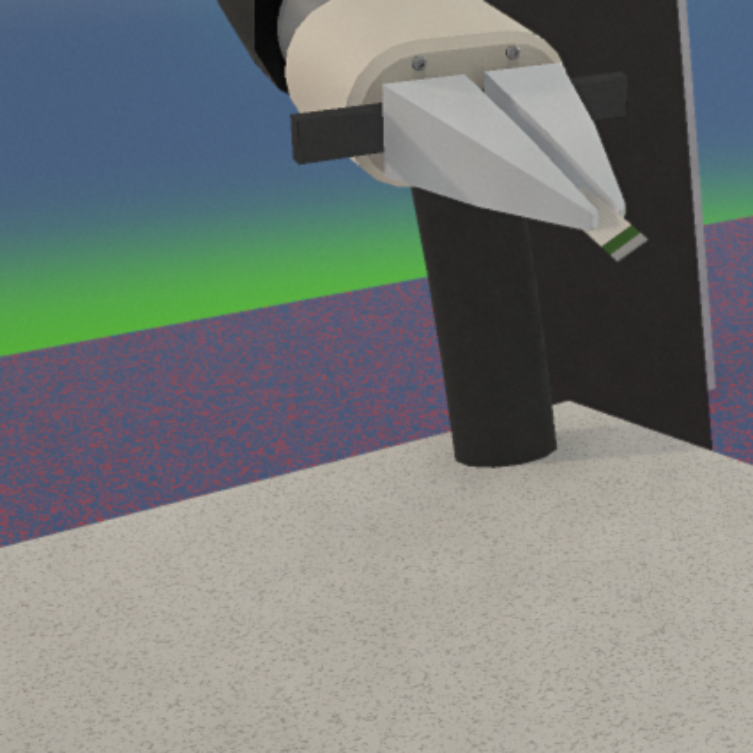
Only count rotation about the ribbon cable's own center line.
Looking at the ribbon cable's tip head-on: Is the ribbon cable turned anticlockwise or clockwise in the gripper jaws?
Anticlockwise
